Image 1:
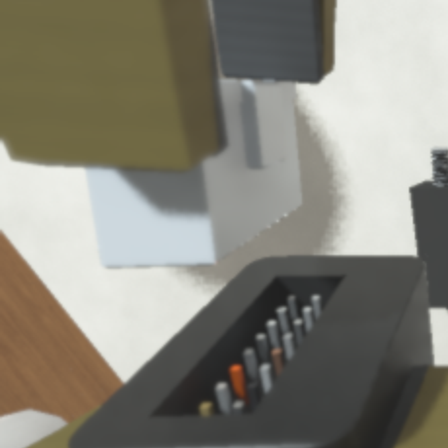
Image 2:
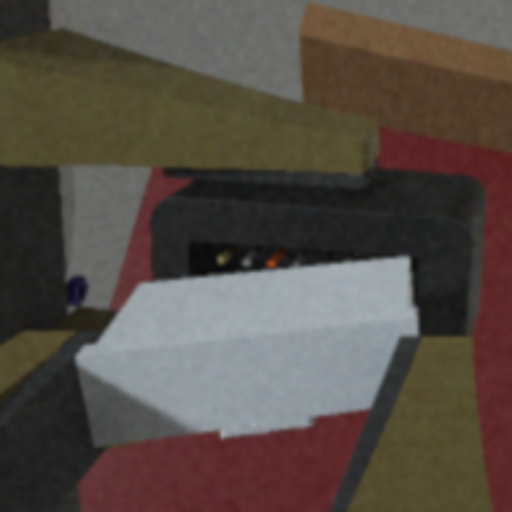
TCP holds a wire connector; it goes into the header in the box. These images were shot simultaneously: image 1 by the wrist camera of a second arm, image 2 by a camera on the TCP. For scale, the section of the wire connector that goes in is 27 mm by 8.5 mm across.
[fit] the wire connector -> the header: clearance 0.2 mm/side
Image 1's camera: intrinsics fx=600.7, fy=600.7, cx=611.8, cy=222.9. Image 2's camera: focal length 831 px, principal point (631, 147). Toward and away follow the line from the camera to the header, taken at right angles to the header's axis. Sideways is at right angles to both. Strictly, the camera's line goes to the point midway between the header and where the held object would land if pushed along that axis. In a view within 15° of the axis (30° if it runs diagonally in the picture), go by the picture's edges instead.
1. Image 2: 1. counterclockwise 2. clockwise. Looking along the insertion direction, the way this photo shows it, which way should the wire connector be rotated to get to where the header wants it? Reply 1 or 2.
2

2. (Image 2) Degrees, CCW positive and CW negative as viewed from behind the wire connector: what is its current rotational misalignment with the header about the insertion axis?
7°

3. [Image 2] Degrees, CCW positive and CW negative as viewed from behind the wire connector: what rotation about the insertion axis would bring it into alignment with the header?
-7°

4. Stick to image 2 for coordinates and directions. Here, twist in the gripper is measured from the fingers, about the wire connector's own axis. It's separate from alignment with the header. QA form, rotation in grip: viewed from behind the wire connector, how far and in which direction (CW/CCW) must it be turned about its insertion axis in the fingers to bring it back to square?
3° CW

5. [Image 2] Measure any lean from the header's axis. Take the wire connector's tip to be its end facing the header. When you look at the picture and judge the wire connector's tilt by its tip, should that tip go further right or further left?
The tip should go further right.

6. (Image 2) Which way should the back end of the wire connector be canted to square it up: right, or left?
It should be canted left.

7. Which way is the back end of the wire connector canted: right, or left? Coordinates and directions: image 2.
It's canted right.

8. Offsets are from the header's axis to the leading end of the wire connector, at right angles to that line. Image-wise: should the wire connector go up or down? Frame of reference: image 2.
Down

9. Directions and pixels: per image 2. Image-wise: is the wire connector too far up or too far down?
Too far up

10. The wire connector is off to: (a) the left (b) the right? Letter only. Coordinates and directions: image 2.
b

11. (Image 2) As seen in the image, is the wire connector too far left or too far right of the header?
Too far right

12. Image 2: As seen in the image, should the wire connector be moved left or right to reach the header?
Left
